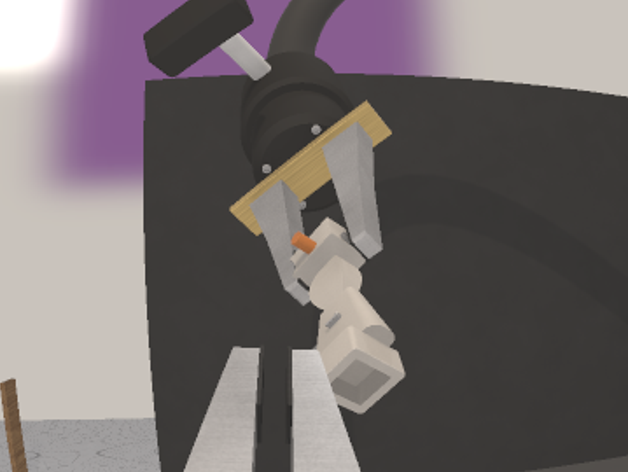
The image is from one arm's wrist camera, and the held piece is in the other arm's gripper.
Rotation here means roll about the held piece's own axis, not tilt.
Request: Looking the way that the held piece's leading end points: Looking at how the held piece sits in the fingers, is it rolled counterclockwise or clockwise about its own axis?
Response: clockwise

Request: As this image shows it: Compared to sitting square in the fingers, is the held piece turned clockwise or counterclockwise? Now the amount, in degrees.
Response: counterclockwise, 12°

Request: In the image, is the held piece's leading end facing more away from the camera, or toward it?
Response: toward

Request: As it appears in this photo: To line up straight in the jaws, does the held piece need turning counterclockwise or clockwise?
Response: clockwise
